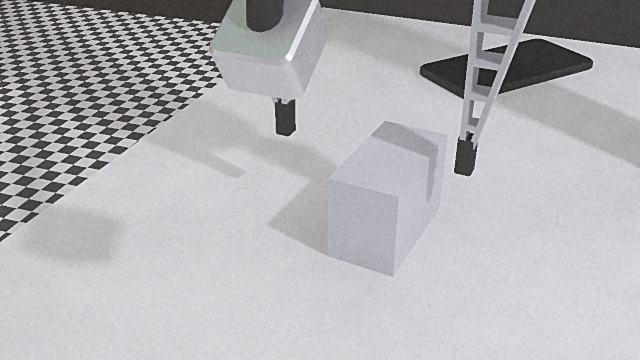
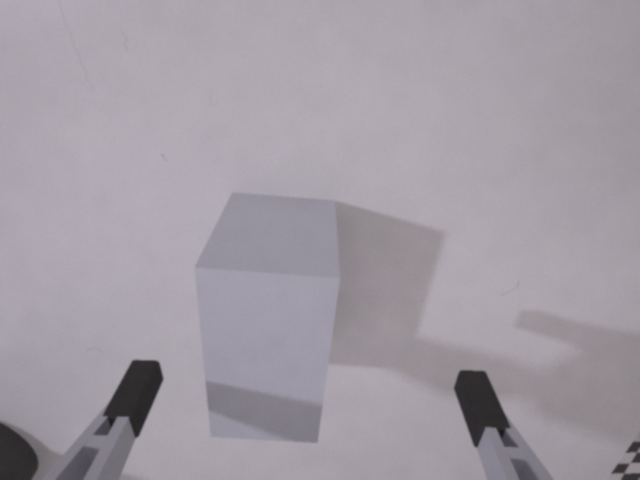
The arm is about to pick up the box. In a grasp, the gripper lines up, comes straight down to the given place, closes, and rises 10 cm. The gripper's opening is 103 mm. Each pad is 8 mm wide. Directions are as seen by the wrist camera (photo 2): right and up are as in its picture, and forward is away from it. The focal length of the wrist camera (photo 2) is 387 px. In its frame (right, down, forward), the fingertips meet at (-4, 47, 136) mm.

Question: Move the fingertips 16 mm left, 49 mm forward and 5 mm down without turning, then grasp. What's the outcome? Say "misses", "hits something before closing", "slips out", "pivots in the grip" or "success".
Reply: success

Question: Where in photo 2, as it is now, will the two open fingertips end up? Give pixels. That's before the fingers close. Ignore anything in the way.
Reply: (170, 346) and (386, 353)

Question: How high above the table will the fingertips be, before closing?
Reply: 10 mm

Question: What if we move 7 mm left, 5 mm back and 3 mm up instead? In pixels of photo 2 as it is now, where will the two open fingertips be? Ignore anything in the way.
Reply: (137, 364) and (441, 374)

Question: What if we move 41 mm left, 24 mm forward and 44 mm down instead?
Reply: (85, 459) and (336, 466)

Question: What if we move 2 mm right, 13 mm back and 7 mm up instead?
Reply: (151, 362) and (476, 373)

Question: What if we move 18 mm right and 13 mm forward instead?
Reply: (222, 358) and (489, 367)
